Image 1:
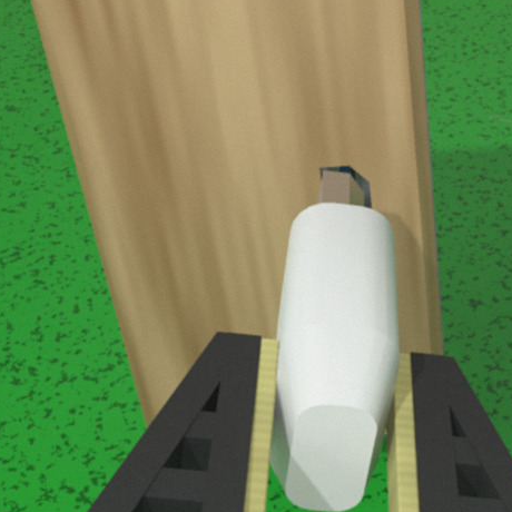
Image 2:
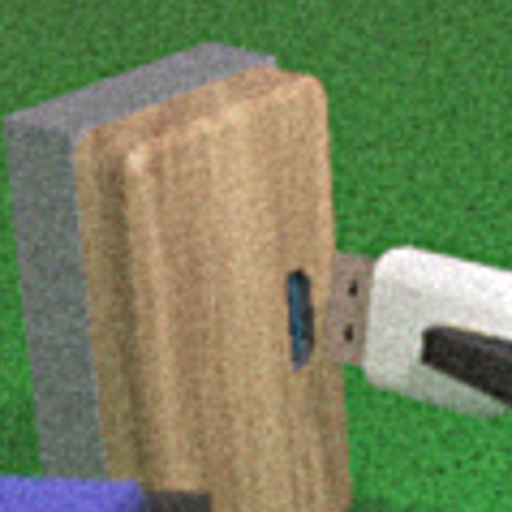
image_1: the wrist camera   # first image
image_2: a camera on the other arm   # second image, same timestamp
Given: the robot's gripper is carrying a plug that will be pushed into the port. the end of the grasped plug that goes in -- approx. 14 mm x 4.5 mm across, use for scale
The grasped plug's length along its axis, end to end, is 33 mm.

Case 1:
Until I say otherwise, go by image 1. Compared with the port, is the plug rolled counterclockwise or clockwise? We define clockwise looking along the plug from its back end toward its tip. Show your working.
Across its tip, its midline runs from (314, 225) to (357, 229)
Matched to the port, that would run from (314, 229) to (357, 225)
So it's rolled about 14° clockwise
Answer: Clockwise
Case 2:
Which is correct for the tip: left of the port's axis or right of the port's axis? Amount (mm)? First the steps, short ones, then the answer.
Tip at (336, 227), port at (350, 221)
Gap along the axis ≈ 7.6 mm
Pushed straight in, it lands at (337, 188)
Its miss has a component of 13.4 px left
Scale that way ≈ 8.93 px/mm
Offset = 13.4 / 8.93 = 1.5 mm
Answer: 1.5 mm left
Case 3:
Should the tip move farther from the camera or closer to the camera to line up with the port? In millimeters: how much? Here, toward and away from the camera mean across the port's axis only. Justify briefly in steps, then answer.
Image 1: tip at (336, 227), port at (350, 221)
Image 2: tip at (337, 302), port at (301, 318)
Let g be the gap along the axis, d the offset away from image 1's camera, and s the offset to the right in image 1
s ≈ -1.5 mm
In image 1 it looks 0.7 mm out along the axis: 0.57 g + 0.82 d + 0.01 s = 0.7
In image 2 it looks -3.4 mm across the axis (down is positive): 0.92 d - 0.4 s = -3.4
Solving: g = 7.5 mm, d = -4.3 mm
Answer: 4.3 mm farther
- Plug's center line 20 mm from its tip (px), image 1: (332, 352)
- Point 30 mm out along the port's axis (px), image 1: (348, 405)
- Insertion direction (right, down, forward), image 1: [-0.02, -0.56, 0.83]
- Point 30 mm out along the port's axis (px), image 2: (477, 368)
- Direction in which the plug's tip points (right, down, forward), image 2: [-0.87, -0.13, 0.48]
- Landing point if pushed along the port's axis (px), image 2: (294, 289)
